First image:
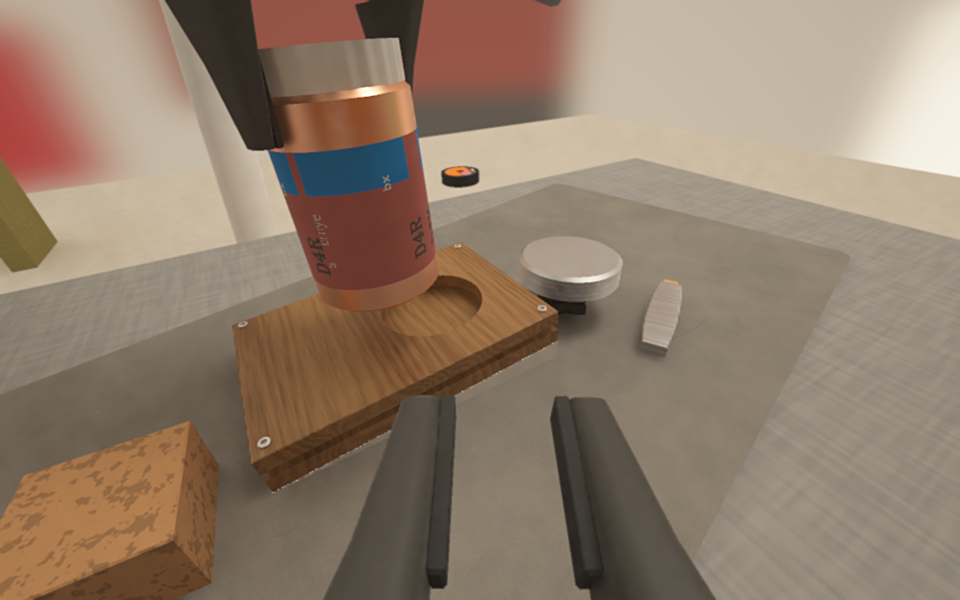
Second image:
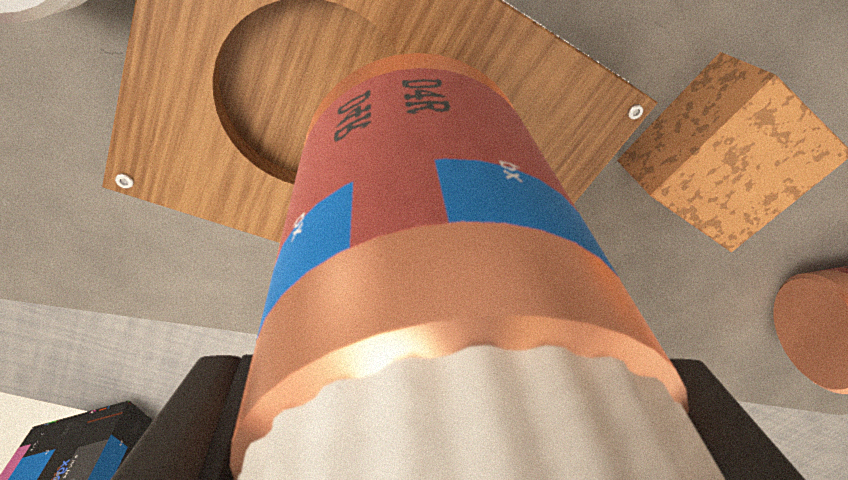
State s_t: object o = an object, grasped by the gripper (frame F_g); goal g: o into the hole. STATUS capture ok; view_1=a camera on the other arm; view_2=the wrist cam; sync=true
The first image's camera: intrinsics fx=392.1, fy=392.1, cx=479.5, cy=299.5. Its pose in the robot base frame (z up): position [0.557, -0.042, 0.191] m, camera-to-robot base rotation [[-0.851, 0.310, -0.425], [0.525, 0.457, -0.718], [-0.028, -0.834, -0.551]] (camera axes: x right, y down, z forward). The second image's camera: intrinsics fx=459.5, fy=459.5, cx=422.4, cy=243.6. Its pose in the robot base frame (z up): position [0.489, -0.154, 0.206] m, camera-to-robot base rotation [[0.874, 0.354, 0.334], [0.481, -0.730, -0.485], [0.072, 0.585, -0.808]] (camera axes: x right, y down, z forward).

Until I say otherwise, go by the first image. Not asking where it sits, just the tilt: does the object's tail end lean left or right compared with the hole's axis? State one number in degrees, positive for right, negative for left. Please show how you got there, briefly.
Leading end at (381, 281)
50 mm back along its center line: (352, 167)
If it were straight, that would be at (349, 169)
The difference has a component of 3.2 px right
At about 2.74 px/mm, that's 3.2 / 2.74 = 1.2 mm
Its tail end leans asin(1.2 / 50) = 1° that way, so its leading end points left
So: 1
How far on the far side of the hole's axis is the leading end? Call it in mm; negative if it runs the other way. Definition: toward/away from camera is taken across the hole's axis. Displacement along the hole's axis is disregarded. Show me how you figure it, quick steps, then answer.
The first image: leading end at (381, 281), hole at (431, 302)
The second image: leading end at (415, 161), hole at (315, 105)
Let g be the gap along the axis, d the offset away from the first image's camera, and s the offset to the right in the first image
s ≈ -21.0 mm
In the first image it looks 13.9 mm out along the axis: 0.82 g + 0.57 d + 0.04 s = 13.9
In the second image it looks 8.9 mm out along the axis: 0.36 g + 0.8 d - 0.47 s = 8.9
Solving: g = 27.4 mm, d = -13.5 mm
So: -13.5
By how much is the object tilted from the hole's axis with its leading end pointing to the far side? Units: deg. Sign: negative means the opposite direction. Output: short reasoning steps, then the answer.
Leading end at (381, 281)
50 mm back along its center line: (352, 167)
If it were straight, that would be at (349, 169)
The difference has a component of 1.6 px to the far side
At about 0.73 px/mm, that's 1.6 / 0.73 = 2.2 mm
Its tail end leans asin(2.2 / 50) = 3° that way, so its leading end points to the near side
So: -3
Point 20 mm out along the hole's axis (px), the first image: (425, 270)
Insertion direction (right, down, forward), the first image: [0.09, 0.81, 0.58]
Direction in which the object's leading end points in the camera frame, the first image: [0.08, 0.84, 0.54]
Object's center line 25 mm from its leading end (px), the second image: (424, 221)
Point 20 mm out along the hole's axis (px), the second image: (312, 135)
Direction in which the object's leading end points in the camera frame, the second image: [-0.09, -0.62, 0.78]
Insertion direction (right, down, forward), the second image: [-0.14, -0.61, 0.78]
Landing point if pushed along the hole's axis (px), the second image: (403, 117)
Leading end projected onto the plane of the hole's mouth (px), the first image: (394, 327)
